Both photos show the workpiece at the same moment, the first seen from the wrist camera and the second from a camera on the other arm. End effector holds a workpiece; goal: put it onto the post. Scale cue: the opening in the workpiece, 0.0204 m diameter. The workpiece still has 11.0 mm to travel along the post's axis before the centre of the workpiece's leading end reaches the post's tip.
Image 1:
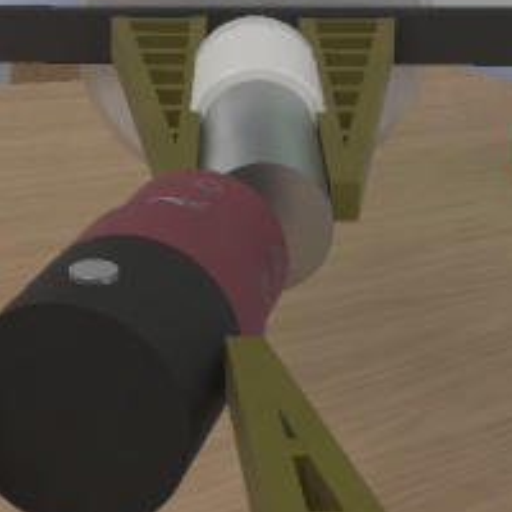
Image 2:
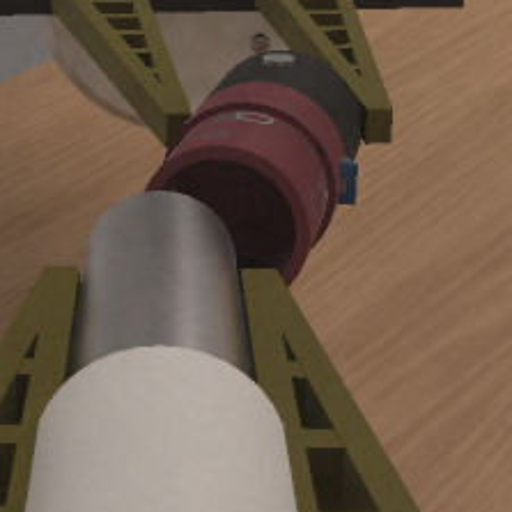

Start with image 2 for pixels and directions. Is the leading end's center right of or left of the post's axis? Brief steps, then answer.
Leading end at (222, 229), post at (159, 261)
Gap along the axis ≈ 11.0 mm
Pushed straight on, it lands at (225, 260)
Its miss has a component of 66.0 px right
Scale that way ≈ 7.69 px/mm
Offset = 66.0 / 7.69 = 8.6 mm
So: right
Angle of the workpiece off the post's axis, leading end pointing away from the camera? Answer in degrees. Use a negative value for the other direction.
-2
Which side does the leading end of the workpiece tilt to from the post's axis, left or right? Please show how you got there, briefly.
Leading end at (222, 229)
50 mm back along its center line: (282, 128)
If it were straight, that would be at (209, 122)
The difference has a component of 72.2 px right
At about 5.85 px/mm, that's 72.2 / 5.85 = 12.3 mm
Its rear end leans asin(12.3 / 50) = 14° that way, so its leading end points left
So: left
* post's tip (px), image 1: (263, 229)
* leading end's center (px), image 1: (201, 253)
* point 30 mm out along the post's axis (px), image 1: (268, 309)
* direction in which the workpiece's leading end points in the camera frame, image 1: [0.34, -0.31, 0.89]
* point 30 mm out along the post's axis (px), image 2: (159, 184)
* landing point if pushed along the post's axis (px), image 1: (202, 226)
